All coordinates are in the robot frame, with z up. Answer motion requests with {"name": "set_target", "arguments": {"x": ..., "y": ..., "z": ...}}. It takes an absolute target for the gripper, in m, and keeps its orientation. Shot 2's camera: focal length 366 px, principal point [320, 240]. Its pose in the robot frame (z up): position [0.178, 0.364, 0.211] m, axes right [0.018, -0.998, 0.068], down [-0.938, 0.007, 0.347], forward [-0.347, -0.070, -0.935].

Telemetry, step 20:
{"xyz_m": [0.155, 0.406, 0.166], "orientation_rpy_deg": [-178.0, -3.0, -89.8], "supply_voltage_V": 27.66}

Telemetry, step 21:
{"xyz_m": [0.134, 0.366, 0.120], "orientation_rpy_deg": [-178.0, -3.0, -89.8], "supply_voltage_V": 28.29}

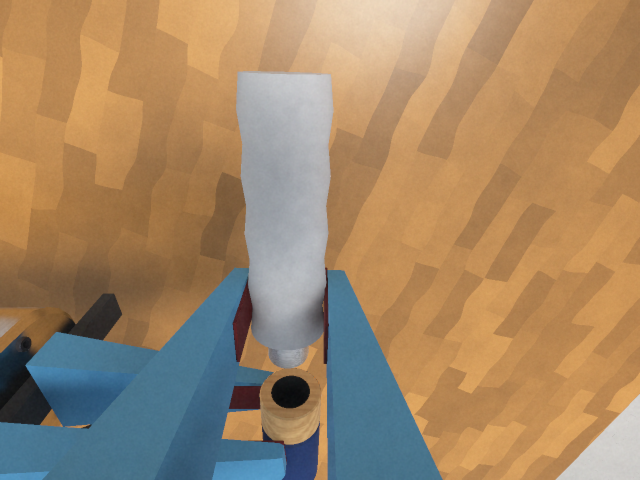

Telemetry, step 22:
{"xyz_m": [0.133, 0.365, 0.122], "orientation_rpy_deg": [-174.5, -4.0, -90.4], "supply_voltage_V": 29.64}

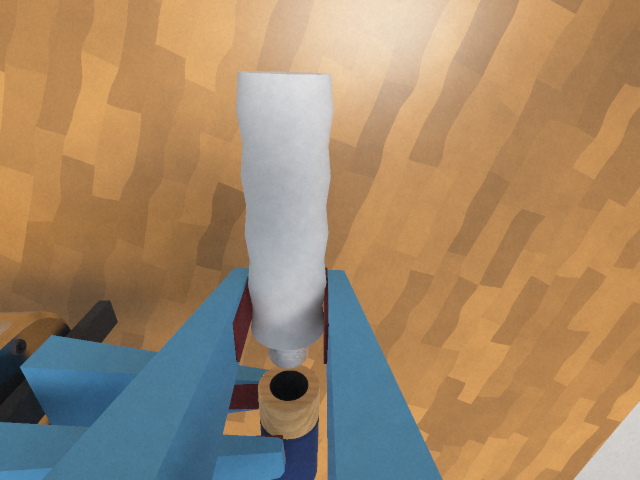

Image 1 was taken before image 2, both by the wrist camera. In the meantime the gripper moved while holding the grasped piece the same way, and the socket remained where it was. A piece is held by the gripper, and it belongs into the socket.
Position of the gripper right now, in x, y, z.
[0.133, 0.365, 0.122]
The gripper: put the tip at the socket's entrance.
{"name": "set_target", "arguments": {"x": 0.122, "y": 0.365, "z": 0.121}}
